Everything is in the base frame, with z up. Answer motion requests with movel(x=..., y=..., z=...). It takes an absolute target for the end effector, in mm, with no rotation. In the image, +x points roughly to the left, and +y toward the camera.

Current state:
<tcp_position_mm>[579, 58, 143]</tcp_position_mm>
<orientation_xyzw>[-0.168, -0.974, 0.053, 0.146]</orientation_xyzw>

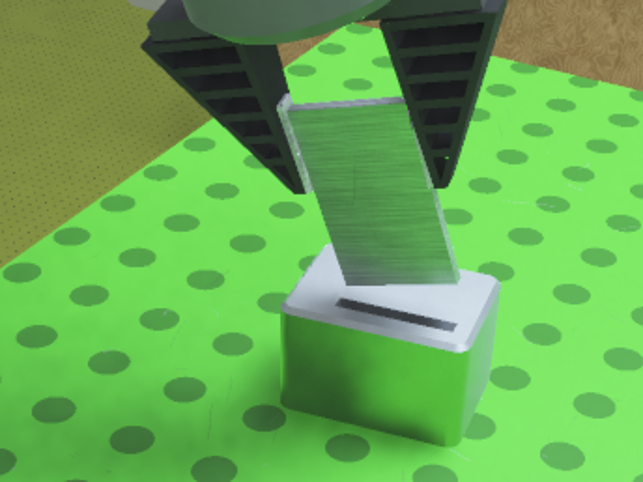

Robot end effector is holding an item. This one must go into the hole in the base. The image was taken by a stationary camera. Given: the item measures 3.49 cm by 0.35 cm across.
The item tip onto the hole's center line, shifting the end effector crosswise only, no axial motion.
movel(x=581, y=62, z=143)
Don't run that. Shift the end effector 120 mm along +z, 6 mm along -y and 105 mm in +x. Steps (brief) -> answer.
Now at [579, 58, 143]
Move by [105, -6, 120]
x: 579 + 105 = 684
y: 58 - 6 = 52
z: 143 + 120 = 263
Answer: movel(x=684, y=52, z=263)
